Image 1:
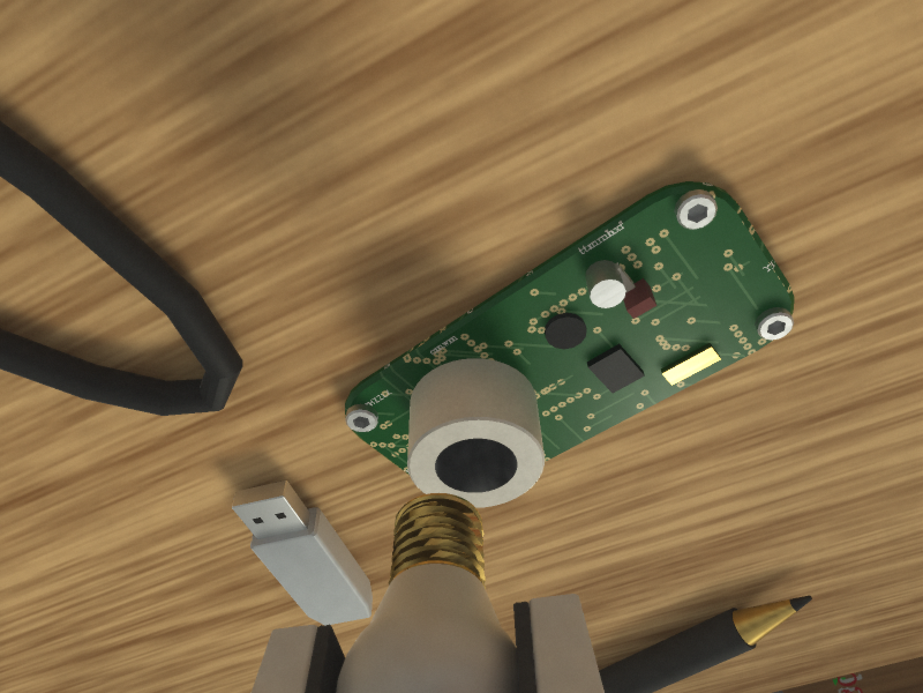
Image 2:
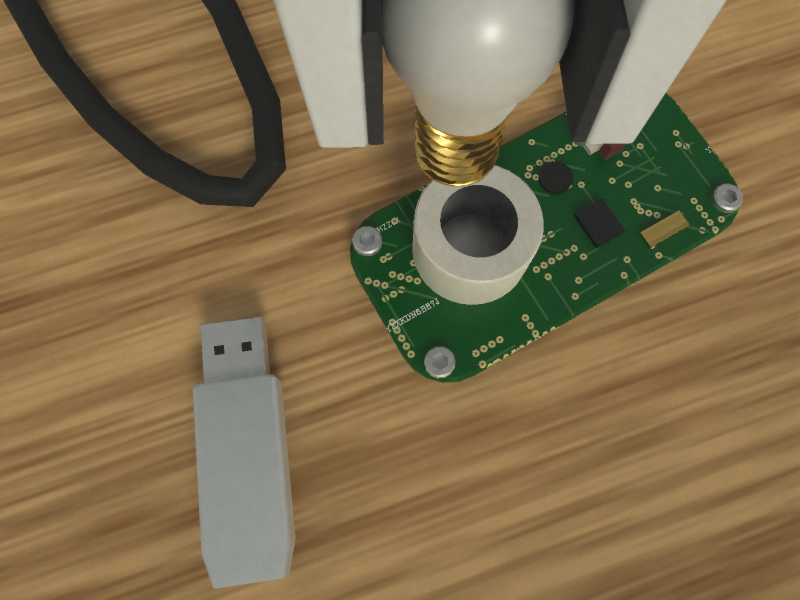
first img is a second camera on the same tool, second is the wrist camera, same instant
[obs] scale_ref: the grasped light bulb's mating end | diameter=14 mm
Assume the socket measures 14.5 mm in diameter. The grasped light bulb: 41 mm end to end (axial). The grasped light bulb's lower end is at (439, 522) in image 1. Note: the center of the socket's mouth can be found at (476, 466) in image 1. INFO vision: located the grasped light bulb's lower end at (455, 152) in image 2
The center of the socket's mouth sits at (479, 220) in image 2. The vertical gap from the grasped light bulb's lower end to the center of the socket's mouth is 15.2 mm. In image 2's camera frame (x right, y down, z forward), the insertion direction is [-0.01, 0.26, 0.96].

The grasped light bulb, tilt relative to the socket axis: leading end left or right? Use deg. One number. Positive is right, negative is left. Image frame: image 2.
2
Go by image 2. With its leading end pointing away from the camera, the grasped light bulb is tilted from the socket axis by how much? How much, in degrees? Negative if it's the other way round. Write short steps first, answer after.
If it were straight, the grasped light bulb would be seen about 29° from end-on
It's seen about 35° from end-on
Its tail end leans 35 - 29 = 6° away from the camera, so its leading end points towards the camera
=> -6
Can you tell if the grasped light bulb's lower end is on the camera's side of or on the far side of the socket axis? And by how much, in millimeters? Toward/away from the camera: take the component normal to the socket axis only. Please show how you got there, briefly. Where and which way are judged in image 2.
Image 2: leading end at (455, 152), socket at (479, 220)
Image 1: leading end at (439, 522), socket at (476, 466)
Let g be the gap along the axis, d the offset away from image 2's camera, and s the offset to the right in image 2
s ≈ -6.7 mm
In image 2 it looks 9.5 mm out along the axis: 0.4 g + 0.91 d + 0.06 s = 9.5
In image 1 it looks 8.3 mm out along the axis: 0.76 g - 0.64 d + 0.08 s = 8.3
Solving: g = 15.2 mm, d = 4.2 mm
=> 4.2 mm to the far side
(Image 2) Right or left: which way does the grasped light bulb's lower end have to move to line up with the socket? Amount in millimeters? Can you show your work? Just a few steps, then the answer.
Leading end at (455, 152), socket at (479, 220)
Gap along the axis ≈ 15.2 mm
Pushed straight in, it lands at (448, 192)
Its miss has a component of 36.2 px left
Scale that way ≈ 5.37 px/mm
Offset = 36.2 / 5.37 = 6.7 mm
=> 6.7 mm right
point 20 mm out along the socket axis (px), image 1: (480, 565)
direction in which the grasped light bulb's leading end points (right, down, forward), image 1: [0.00, -0.56, 0.83]
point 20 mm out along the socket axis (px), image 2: (494, 170)
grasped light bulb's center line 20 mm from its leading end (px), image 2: (467, 67)
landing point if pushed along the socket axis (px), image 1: (439, 449)
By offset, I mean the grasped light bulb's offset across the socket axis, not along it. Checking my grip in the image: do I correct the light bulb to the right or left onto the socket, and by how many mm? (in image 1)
Right, 6.3 mm
